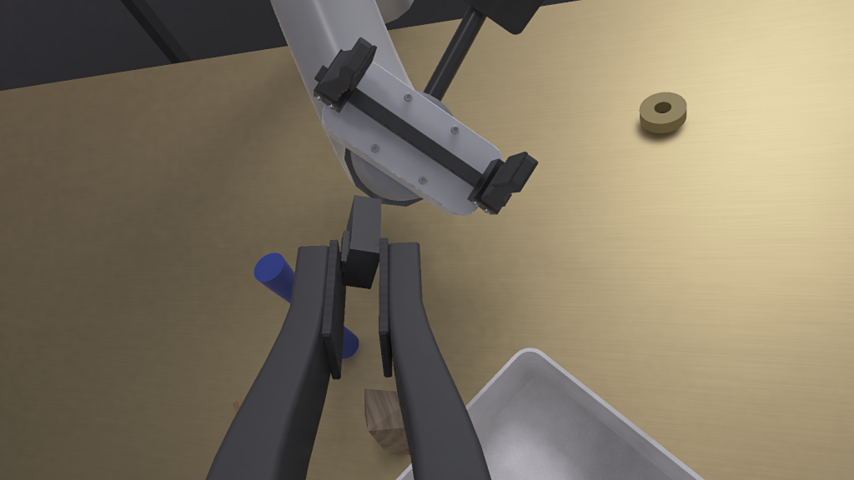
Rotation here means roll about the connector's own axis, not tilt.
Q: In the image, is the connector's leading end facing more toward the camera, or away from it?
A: away

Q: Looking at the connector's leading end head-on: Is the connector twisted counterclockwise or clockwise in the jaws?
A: counterclockwise

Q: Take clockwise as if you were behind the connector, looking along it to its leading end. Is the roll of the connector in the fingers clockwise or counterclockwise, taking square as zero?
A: clockwise
